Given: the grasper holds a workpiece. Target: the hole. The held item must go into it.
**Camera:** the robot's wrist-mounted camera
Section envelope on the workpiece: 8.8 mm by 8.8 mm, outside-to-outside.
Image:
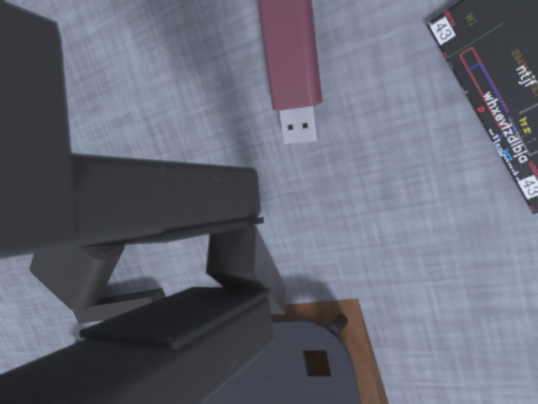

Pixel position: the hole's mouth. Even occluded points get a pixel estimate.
[316, 363]
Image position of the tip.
[271, 299]
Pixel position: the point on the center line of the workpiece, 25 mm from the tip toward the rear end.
[260, 284]
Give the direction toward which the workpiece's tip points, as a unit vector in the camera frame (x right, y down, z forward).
[0.13, 0.40, 0.91]
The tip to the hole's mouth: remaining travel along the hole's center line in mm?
21.2 mm
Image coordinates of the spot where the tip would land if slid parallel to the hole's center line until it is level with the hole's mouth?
[297, 284]
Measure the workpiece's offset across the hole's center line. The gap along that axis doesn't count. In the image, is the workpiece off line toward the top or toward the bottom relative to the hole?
Toward the top
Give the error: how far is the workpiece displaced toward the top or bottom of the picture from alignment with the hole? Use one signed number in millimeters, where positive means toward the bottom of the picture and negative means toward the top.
-28.2 mm
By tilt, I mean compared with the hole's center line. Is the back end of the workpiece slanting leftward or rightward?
It slants rightward.
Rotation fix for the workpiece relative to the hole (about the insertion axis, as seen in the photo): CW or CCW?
CCW
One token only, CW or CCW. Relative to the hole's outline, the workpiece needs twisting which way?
CCW
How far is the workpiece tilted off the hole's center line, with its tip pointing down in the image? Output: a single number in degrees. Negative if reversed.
26
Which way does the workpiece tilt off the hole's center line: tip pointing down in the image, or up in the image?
Down
